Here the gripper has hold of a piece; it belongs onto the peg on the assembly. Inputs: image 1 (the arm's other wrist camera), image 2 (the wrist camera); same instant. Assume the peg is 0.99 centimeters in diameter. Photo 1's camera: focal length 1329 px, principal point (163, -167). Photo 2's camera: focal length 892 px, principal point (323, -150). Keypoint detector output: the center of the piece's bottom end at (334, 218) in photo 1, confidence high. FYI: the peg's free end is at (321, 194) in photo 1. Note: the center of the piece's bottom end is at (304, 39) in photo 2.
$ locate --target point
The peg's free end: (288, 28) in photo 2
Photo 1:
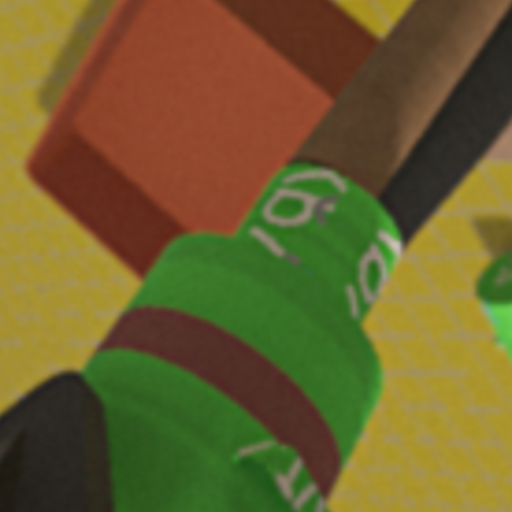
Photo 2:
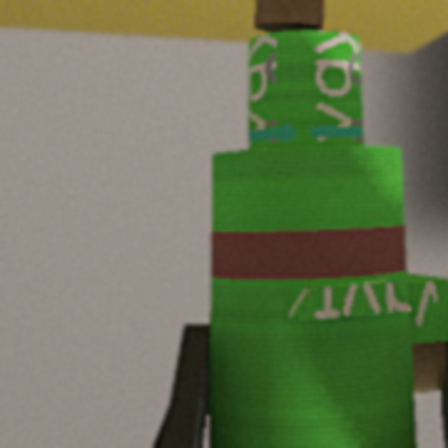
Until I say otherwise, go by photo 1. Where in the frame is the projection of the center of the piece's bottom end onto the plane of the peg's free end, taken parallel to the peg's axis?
(341, 207)

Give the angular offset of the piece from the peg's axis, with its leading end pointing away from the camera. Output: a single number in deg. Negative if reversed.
-2

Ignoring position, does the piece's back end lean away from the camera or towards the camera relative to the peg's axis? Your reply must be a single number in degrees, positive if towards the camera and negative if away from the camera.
-2

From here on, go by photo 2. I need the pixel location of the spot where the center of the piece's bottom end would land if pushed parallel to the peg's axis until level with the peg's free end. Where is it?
(304, 27)

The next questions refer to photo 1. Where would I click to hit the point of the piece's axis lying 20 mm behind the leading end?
(242, 368)

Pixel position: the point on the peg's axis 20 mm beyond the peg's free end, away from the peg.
(222, 330)

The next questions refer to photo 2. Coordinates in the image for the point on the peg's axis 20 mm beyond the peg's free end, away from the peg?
(281, 179)

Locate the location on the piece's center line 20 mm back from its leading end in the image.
(307, 194)

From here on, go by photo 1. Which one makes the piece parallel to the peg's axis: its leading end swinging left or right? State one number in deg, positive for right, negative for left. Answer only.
3

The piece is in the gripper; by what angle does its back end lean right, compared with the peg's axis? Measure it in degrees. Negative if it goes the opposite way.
3

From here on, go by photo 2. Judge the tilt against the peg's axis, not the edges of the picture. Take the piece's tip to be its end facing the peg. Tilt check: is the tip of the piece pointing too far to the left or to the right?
left
